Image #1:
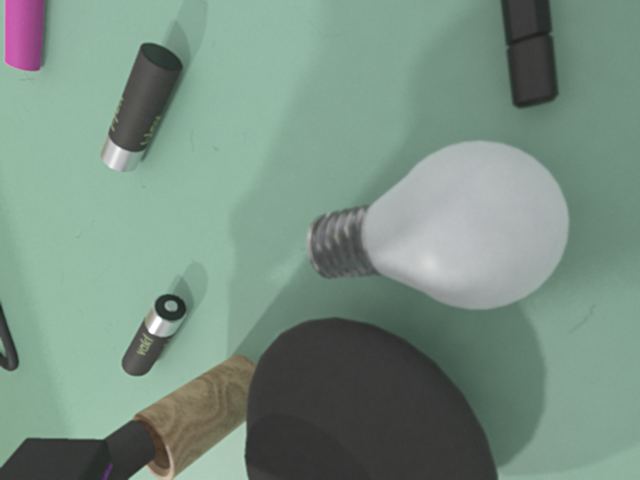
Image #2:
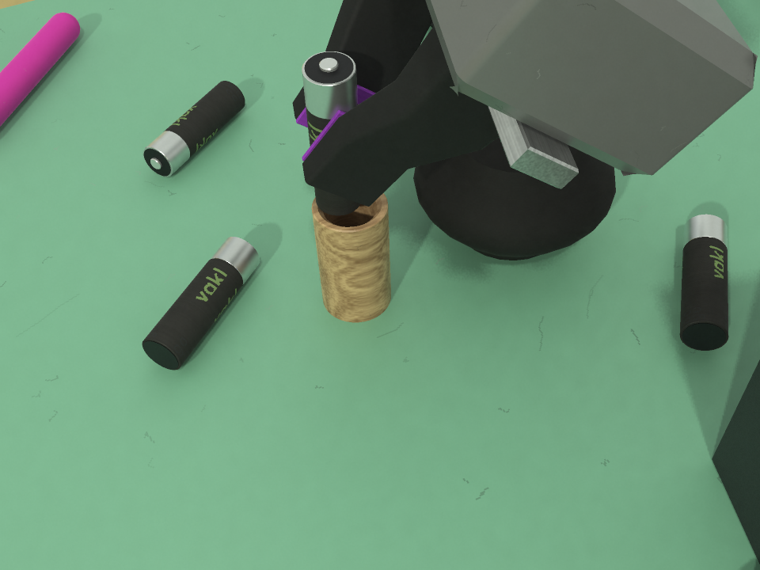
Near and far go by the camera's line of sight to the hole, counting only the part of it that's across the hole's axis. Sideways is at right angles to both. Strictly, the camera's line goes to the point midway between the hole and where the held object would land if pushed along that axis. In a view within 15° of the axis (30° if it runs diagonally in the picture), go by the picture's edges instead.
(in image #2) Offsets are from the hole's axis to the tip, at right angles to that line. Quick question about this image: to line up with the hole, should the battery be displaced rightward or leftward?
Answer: It should be displaced rightward.

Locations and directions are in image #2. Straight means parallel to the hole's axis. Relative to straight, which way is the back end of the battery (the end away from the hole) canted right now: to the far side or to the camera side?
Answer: Camera side

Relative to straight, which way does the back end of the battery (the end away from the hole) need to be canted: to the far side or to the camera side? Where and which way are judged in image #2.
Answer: Far side

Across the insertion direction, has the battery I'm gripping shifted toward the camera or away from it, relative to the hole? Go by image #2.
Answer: It has shifted away from the camera.

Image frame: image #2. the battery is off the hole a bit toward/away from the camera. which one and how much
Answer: away, 2.1 mm
